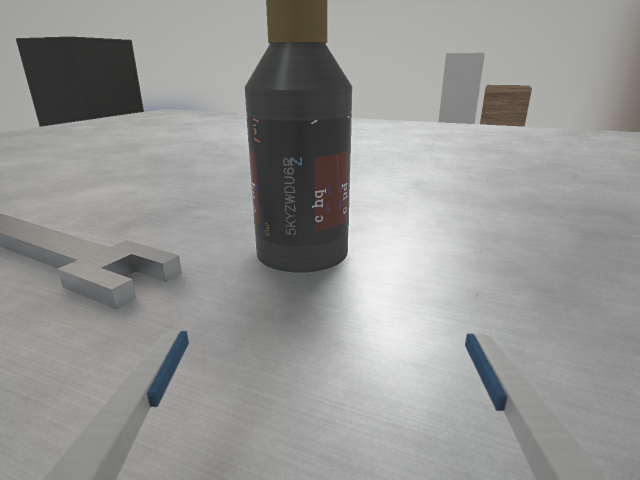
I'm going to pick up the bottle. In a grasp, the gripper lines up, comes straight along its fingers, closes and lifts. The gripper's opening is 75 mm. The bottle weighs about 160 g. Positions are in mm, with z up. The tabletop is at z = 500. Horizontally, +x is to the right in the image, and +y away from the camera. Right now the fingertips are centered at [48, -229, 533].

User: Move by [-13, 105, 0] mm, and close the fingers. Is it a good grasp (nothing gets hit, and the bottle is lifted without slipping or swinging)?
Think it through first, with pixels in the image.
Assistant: Open fingertips: [225, 209] and [372, 209]
Their height above the table: 32 mm
Way in: clear.
The fingers overlap it by 8 mm from their tips.
They meet a corner or a slope.
That's too steep for friction to hold.
Answer: No.
